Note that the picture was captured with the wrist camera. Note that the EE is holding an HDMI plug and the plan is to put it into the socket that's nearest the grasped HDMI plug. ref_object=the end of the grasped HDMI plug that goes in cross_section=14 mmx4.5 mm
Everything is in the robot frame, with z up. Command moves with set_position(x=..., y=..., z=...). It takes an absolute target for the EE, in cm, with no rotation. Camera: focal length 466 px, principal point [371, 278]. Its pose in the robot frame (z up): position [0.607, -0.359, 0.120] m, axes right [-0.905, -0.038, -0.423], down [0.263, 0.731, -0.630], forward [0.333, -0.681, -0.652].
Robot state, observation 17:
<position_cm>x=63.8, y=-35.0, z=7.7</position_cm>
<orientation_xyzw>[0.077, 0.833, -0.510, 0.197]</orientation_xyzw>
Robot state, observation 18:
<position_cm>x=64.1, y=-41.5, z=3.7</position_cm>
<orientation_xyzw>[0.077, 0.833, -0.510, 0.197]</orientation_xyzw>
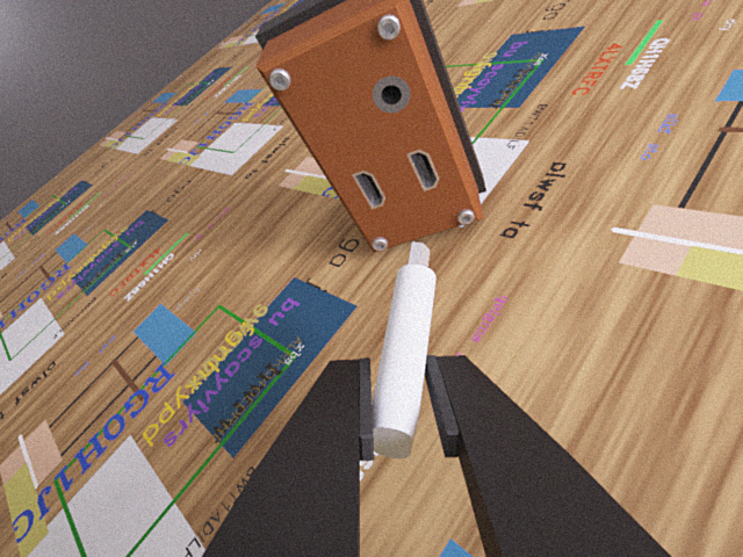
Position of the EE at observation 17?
x=63.8, y=-35.0, z=7.7
